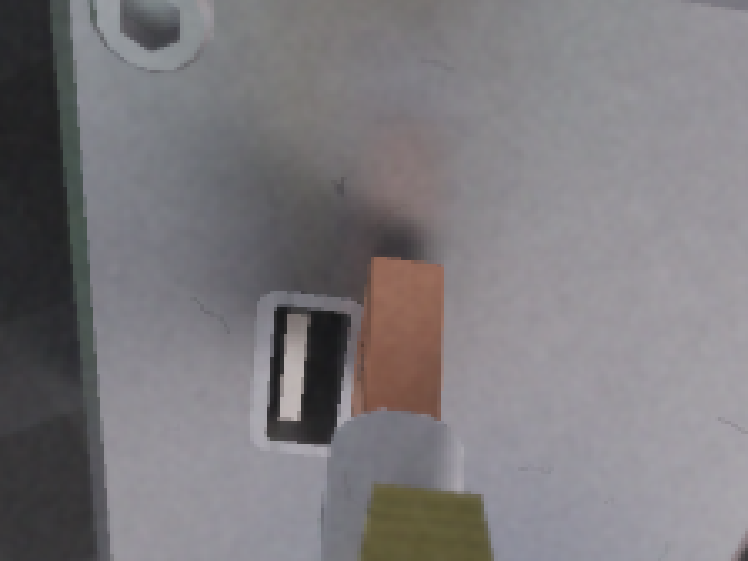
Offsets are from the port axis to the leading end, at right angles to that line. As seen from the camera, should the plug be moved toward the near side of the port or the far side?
far

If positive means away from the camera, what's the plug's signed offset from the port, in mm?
-6.1 mm

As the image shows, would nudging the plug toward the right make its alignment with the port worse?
Yes

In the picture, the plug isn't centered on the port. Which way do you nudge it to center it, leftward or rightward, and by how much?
Leftward, 5.7 mm

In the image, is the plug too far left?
No

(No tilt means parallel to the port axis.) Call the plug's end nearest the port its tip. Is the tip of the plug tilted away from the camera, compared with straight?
No

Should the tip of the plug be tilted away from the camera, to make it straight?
Yes
